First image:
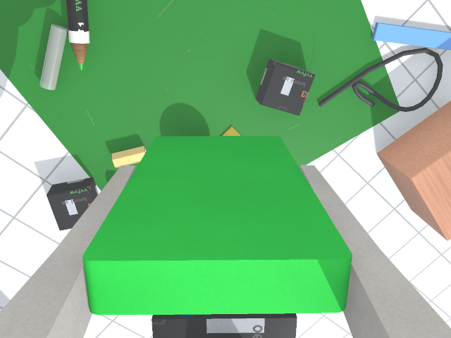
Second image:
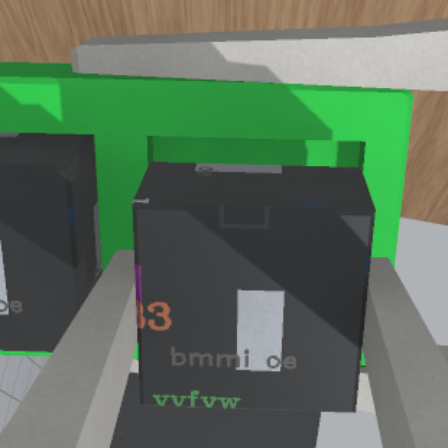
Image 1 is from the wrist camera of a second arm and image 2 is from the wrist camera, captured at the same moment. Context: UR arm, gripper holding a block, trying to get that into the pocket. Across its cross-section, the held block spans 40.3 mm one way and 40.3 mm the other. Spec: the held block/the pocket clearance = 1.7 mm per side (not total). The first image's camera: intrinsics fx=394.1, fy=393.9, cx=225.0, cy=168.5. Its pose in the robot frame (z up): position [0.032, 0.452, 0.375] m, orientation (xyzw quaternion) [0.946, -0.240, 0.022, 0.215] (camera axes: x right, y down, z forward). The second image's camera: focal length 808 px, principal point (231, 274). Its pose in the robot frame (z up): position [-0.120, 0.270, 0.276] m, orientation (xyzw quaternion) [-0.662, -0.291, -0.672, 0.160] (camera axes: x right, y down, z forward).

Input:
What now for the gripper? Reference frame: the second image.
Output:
It's lined up and straight, so guide it straight in.
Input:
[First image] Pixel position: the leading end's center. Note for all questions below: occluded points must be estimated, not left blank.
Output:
(223, 273)
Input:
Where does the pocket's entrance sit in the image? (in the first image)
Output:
(220, 252)
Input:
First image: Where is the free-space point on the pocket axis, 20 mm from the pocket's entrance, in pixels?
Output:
(220, 304)
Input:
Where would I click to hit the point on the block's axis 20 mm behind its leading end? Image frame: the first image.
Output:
(223, 324)
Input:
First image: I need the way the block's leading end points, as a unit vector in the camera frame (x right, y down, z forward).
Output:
[0.00, -0.95, -0.33]
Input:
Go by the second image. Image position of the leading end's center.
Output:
(252, 259)
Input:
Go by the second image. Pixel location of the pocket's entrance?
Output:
(253, 239)
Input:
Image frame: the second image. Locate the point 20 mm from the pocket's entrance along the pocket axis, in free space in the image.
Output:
(251, 280)
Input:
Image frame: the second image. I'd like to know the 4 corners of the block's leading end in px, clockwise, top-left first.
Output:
(155, 164), (355, 170), (341, 344), (159, 338)
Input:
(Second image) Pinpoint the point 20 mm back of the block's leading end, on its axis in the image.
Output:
(250, 304)
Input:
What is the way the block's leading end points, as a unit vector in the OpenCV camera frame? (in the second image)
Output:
[0.04, -0.43, 0.90]
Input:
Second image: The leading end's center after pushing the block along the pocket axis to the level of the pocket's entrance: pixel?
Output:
(252, 243)
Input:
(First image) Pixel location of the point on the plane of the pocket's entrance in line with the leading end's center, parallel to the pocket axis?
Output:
(223, 252)
